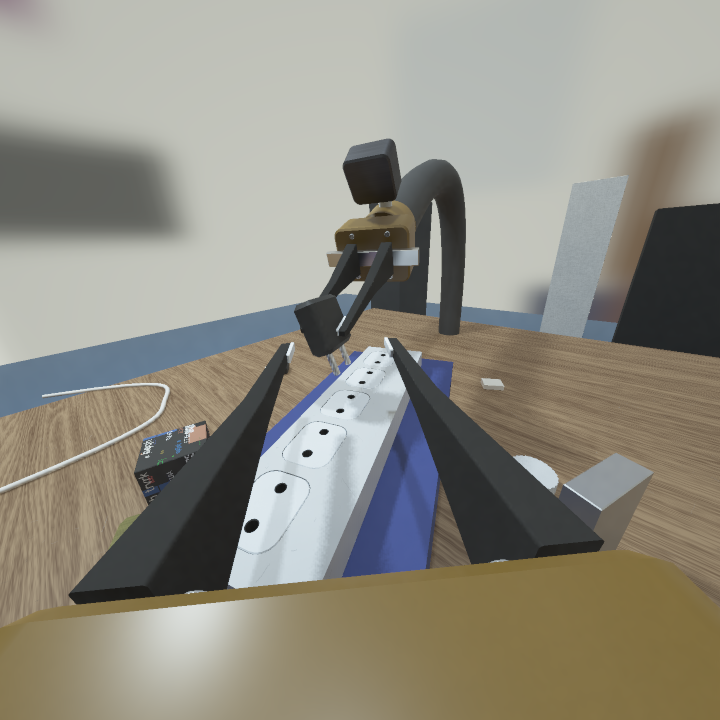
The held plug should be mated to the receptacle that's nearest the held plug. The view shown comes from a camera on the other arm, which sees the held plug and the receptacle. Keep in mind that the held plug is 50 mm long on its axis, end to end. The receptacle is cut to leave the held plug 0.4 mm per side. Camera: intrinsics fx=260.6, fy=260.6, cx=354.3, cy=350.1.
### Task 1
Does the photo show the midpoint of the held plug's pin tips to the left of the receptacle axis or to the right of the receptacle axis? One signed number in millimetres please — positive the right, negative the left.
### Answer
-0.3

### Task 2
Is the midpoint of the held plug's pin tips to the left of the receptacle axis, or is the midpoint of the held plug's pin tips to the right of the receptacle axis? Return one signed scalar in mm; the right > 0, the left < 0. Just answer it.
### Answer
-0.3

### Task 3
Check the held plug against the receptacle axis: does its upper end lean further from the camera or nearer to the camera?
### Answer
Further

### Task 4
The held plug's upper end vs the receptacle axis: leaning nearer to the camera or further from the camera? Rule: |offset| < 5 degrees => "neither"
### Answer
Further

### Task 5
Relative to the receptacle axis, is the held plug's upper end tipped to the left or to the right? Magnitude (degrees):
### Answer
18 degrees left

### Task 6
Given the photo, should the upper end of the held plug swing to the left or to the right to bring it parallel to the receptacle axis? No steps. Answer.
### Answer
Right

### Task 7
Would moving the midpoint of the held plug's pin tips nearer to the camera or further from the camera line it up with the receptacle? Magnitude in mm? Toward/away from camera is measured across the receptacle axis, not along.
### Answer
0.2 mm nearer

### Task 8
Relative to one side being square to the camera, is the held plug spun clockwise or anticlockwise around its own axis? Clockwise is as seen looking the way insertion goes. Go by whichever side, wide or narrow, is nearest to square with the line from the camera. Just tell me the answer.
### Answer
Clockwise

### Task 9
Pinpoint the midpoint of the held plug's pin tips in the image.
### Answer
(343, 369)

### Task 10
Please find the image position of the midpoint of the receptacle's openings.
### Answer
(345, 403)

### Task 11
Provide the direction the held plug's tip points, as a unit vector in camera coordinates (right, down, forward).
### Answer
[0.37, 0.91, 0.18]

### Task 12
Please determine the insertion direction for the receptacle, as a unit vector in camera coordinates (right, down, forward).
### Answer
[0.04, 0.93, 0.36]

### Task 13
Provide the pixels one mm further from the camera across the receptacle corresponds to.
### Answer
0.8

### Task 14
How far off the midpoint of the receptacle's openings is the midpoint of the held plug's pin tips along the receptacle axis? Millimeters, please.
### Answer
27.1 mm

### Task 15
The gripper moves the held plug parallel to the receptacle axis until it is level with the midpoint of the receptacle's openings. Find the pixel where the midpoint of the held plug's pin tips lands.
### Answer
(345, 403)

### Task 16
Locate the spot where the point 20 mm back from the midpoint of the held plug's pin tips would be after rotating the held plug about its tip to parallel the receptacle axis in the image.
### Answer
(341, 341)

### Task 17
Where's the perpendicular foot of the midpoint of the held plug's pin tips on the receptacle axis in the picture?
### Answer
(343, 369)
